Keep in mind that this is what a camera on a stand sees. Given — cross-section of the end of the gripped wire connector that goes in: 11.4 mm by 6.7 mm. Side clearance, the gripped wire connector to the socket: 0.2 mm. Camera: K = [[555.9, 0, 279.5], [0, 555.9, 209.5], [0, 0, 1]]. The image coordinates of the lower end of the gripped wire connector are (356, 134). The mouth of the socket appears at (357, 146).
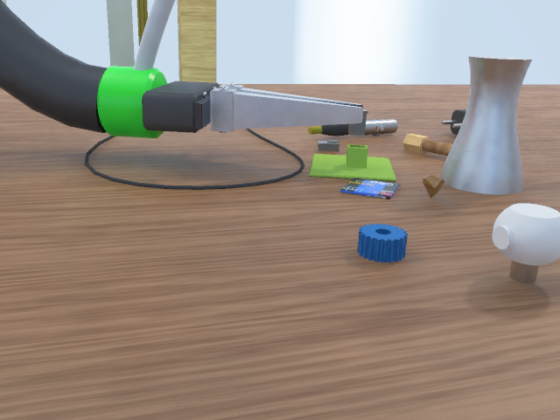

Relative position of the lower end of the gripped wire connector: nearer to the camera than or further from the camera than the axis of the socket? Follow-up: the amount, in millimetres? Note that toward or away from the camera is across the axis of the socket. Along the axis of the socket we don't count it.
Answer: Unclear from this view: somewhere between 13.0 mm nearer and 4.0 mm further. A closer look or another angle would help.

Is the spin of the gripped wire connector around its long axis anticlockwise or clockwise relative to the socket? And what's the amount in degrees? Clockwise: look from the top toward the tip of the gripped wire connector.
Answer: Unclear from this view: probably between 8° anticlockwise and 40° anticlockwise. I'd look again from closer, or from another side.

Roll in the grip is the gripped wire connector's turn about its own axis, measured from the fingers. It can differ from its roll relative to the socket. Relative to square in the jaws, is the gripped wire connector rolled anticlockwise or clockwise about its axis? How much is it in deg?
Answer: Unclear from this view: probably between 10° clockwise and 21° anticlockwise. A closer look or another angle would help.

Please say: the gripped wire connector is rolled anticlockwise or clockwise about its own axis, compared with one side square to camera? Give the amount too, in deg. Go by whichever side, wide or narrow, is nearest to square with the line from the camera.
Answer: Hard to tell from this view: probably between 5° clockwise and 26° anticlockwise. I'd look again from closer, or from another side.

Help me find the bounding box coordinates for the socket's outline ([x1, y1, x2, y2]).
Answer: [349, 144, 365, 147]

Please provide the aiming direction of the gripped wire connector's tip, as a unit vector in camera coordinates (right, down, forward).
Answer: [-0.03, 0.95, 0.32]

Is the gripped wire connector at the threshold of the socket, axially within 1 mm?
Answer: no

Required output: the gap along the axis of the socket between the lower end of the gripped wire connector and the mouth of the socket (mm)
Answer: 9.8 mm

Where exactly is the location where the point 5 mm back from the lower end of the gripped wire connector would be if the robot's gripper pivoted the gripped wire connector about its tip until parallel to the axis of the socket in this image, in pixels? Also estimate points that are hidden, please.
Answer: (356, 127)

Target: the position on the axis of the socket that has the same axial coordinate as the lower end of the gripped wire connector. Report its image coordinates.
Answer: (358, 133)

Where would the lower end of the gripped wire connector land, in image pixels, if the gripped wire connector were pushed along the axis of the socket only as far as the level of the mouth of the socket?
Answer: (355, 146)
